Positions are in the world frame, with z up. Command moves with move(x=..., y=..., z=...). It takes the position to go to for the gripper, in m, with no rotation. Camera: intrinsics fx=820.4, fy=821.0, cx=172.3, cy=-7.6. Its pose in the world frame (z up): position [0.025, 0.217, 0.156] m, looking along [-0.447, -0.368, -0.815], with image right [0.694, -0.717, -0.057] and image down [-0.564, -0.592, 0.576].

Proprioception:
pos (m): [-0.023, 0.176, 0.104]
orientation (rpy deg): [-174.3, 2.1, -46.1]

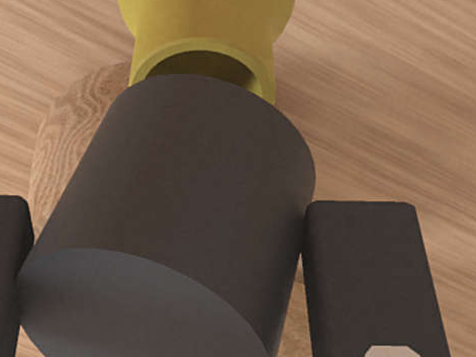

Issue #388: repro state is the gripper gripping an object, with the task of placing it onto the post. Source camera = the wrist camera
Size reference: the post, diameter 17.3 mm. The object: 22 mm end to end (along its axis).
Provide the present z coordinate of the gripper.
0.104
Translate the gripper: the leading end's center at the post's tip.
move(x=-0.024, y=0.176, z=0.094)
